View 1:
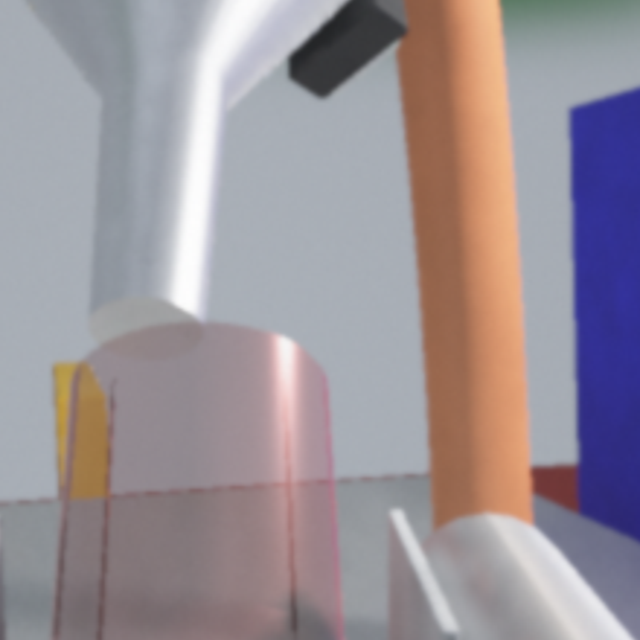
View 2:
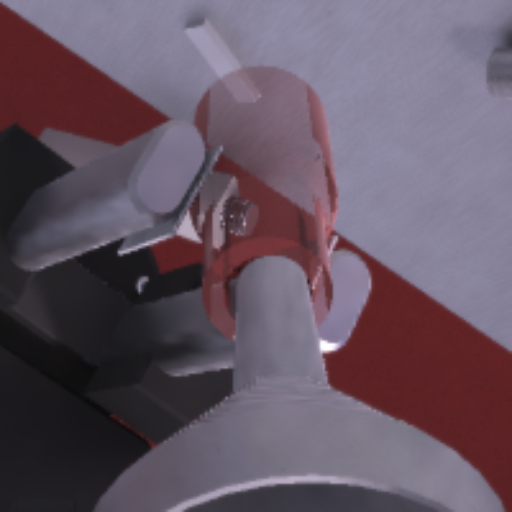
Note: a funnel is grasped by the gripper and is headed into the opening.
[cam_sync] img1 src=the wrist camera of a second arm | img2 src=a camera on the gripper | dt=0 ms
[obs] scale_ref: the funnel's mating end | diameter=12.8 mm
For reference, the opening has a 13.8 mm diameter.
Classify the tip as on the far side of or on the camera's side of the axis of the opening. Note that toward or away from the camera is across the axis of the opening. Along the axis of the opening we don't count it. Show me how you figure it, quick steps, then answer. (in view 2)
View 2: tip at (272, 285), opening at (267, 294)
View 1: tip at (146, 329), opening at (199, 394)
Let g be the gap along the axis, d the offset away from view 2's camera, and s the offset to the right in view 2
s ≈ 0.8 mm
In view 2 it looks -1.3 mm out along the axis: 0.53 g + 0.85 d = -1.3
In view 1 it looks 5.6 mm out along the axis: 0.86 g + 0.38 d - 0.35 s = 5.6
Solving: g = 10.4 mm, d = -8.0 mm
So: camera's side

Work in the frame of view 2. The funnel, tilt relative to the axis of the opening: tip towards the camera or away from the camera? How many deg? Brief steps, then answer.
Tip at (272, 285)
30 mm back along its center line: (283, 419)
If it were straight, that would be at (278, 412)
The difference has a component of 7.5 px away from the camera
At about 6.64 px/mm, that's 7.5 / 6.64 = 1.1 mm
Its rear end leans asin(1.1 / 30) = 2° that way, so its tip points towards the camera
So: towards, 2°

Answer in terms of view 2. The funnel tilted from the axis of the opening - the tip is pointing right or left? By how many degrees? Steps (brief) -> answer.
Tip at (272, 285)
30 mm back along its center line: (283, 419)
If it were straight, that would be at (278, 412)
The difference has a component of 3.8 px right
At about 8.02 px/mm, that's 3.8 / 8.02 = 0.5 mm
Its rear end leans asin(0.5 / 30) = 1° that way, so its tip points left
So: left, 1°
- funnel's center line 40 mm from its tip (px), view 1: (171, 16)
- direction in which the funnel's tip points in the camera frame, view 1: [-0.04, 0.83, -0.55]
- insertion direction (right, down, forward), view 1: [0.00, 0.82, -0.57]
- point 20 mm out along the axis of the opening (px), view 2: (270, 370)
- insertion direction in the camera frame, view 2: [-0.01, -0.37, 0.93]
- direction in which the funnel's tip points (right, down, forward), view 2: [-0.02, -0.41, 0.91]
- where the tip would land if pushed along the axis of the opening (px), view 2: (270, 249)
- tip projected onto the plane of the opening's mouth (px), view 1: (142, 433)
